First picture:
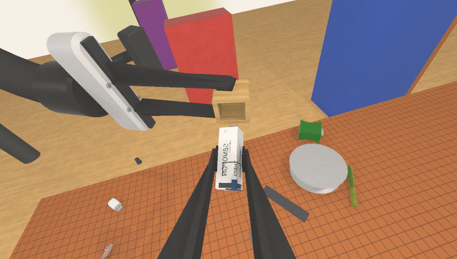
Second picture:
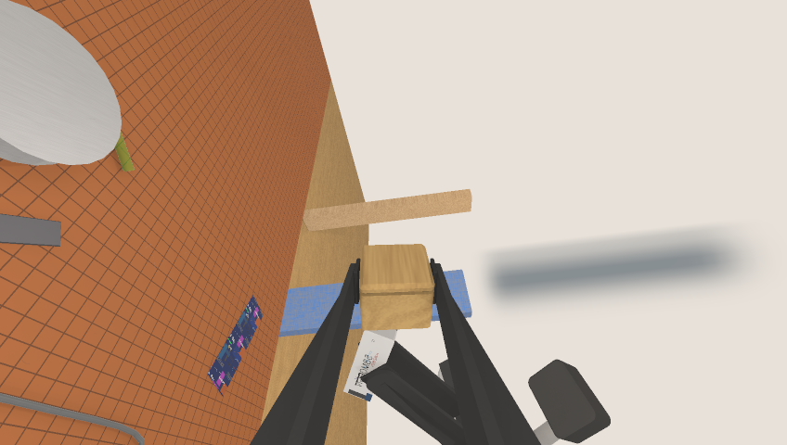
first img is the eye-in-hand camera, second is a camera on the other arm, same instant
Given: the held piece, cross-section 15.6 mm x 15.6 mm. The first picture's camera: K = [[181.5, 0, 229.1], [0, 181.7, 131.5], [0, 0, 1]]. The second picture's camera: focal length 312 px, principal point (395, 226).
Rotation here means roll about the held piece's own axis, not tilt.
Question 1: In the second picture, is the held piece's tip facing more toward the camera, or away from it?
Toward
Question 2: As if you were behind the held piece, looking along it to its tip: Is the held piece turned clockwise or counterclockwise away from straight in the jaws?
Counterclockwise
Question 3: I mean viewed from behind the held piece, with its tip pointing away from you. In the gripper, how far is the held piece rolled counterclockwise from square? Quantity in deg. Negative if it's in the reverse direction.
21
